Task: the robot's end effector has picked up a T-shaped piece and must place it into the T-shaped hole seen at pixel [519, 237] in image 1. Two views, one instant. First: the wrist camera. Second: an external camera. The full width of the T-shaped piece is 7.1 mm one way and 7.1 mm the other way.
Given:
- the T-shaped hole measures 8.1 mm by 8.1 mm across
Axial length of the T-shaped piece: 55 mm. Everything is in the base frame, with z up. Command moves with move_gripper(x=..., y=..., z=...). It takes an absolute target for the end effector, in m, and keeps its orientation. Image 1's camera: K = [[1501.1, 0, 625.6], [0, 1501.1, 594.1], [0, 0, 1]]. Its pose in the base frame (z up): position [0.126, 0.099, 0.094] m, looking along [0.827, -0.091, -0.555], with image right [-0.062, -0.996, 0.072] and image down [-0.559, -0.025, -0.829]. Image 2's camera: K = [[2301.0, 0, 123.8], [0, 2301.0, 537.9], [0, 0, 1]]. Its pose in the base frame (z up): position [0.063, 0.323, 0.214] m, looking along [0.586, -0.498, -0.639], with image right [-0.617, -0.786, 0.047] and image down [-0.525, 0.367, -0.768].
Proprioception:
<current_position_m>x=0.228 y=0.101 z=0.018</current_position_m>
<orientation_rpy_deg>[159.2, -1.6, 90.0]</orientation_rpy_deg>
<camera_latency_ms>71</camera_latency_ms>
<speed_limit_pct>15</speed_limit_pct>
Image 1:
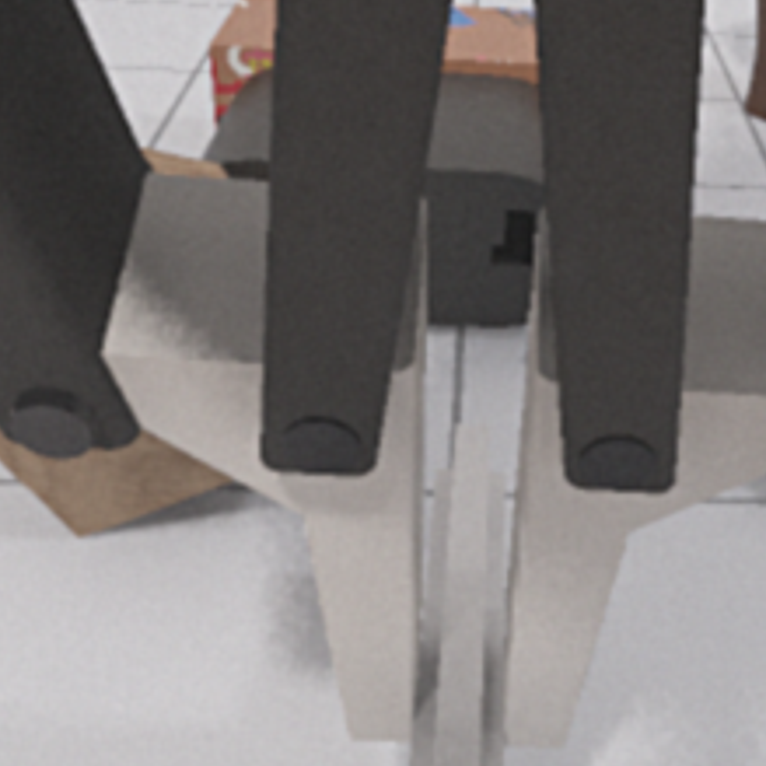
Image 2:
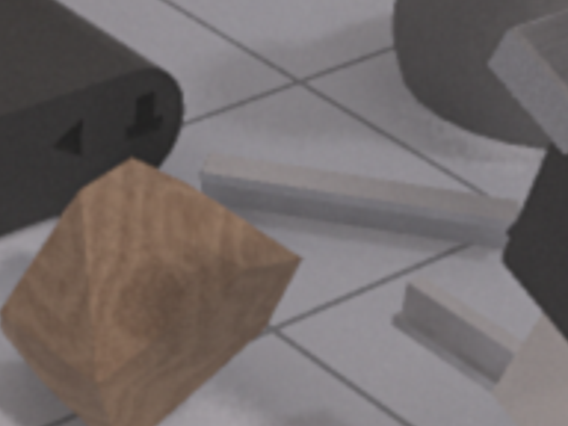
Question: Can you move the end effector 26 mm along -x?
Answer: move_gripper(x=0.202, y=0.101, z=0.018)
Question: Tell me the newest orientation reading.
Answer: [159.2, -1.6, 90.0]
